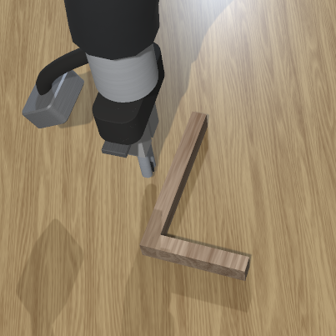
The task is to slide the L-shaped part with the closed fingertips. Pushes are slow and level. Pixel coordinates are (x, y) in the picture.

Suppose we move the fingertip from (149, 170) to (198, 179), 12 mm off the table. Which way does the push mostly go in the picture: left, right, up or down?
right

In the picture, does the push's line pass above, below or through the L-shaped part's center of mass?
Above it

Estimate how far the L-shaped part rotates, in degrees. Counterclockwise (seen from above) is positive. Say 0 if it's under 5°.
-19
